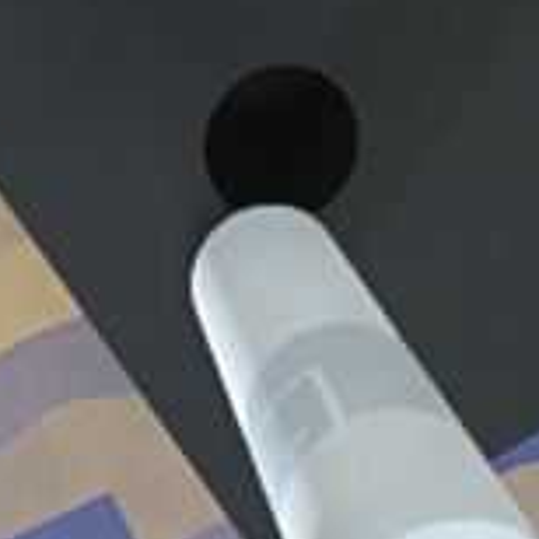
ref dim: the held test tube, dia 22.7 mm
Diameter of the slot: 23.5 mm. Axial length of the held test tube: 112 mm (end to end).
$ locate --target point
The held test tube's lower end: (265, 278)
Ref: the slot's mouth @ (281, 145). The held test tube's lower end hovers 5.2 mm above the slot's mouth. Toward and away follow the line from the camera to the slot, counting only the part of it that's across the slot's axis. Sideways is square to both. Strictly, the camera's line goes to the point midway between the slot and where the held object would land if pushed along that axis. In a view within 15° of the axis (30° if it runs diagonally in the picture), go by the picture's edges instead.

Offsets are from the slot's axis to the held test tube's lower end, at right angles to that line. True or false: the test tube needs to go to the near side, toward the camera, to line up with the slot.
True
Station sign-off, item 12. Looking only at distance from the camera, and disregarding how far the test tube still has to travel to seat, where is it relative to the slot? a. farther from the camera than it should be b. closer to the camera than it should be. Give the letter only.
a
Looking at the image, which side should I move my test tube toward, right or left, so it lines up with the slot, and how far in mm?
Right, 9.9 mm
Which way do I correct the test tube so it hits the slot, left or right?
right
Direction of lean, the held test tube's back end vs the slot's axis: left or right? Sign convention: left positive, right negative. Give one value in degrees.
-2
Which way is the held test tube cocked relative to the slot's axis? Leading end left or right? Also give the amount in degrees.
left, 2°
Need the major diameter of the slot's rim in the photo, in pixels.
163 px
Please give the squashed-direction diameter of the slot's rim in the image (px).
151 px
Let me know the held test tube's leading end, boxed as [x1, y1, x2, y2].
[199, 211, 330, 342]
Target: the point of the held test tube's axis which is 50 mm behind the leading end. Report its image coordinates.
(326, 393)
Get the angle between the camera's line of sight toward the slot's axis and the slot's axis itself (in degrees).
15°
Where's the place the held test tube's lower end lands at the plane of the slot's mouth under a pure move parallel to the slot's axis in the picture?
(261, 268)
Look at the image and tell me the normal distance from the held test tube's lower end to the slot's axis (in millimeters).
18.8 mm
